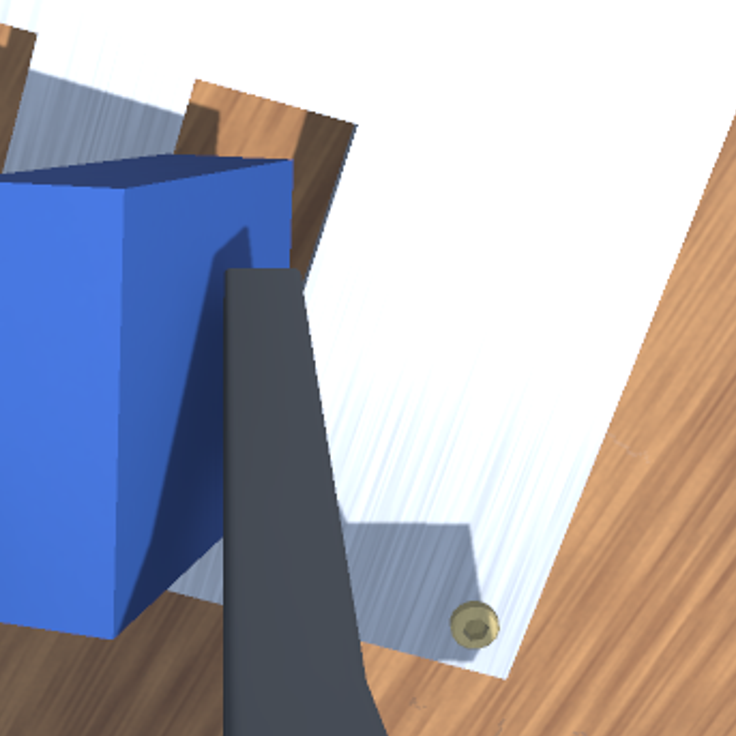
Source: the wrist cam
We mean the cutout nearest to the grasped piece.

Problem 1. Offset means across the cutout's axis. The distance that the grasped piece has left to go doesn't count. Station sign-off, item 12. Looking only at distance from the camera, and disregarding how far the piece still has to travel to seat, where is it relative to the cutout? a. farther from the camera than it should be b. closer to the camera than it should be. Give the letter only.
a
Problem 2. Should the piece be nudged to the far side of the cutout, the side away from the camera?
No
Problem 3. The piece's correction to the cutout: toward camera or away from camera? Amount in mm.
Toward camera, 1.8 mm.
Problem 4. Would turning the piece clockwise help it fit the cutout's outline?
Yes.
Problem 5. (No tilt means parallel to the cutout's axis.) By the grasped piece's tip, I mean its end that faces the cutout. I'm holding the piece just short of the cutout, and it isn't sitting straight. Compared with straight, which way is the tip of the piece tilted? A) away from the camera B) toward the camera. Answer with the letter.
A
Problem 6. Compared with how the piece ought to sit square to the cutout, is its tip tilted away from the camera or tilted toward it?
Away from the camera
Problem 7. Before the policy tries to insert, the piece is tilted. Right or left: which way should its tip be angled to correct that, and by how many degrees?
Left, 17 degrees
